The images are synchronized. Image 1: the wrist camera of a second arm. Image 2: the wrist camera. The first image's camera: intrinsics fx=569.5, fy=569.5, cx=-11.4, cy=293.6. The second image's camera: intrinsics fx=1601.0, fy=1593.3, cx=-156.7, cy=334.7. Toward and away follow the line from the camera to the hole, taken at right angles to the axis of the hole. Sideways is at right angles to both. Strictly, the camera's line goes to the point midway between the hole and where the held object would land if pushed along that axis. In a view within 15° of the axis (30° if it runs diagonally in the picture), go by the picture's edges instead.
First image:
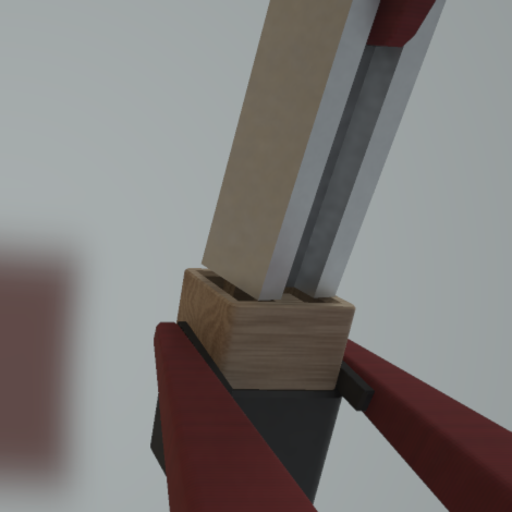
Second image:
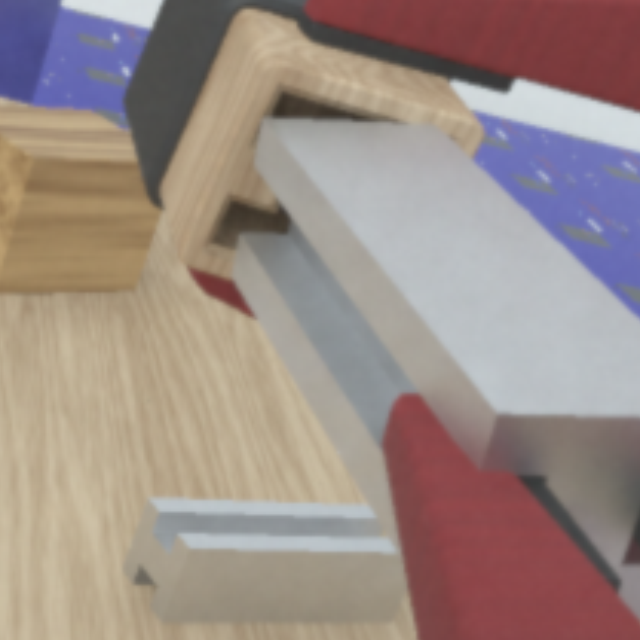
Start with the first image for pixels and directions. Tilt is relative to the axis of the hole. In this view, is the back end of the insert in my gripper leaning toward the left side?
No
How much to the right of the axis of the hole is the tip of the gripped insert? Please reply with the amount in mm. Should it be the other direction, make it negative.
0
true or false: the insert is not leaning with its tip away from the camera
false
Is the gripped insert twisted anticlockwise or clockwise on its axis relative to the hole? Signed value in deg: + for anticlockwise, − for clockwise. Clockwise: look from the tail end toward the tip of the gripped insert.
13
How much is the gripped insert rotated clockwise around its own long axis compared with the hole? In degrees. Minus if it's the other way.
-13
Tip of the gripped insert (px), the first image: (264,279)
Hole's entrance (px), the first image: (263,285)
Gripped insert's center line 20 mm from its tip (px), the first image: (296,177)
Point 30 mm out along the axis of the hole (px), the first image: (296,125)
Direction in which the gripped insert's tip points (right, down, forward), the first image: [-0.09, 0.91, 0.42]
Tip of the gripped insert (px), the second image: (331,202)
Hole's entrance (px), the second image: (328,197)
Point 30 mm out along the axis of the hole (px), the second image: (402,345)
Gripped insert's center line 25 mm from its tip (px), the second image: (425,320)
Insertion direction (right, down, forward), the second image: [0.06, -0.49, 0.87]
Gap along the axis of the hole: 1 mm
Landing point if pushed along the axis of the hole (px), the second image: (328,197)
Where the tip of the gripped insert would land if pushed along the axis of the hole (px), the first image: (263,285)
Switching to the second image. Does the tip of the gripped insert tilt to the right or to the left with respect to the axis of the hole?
Left
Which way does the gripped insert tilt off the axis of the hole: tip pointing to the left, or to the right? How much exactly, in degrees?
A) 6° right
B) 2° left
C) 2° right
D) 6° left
D
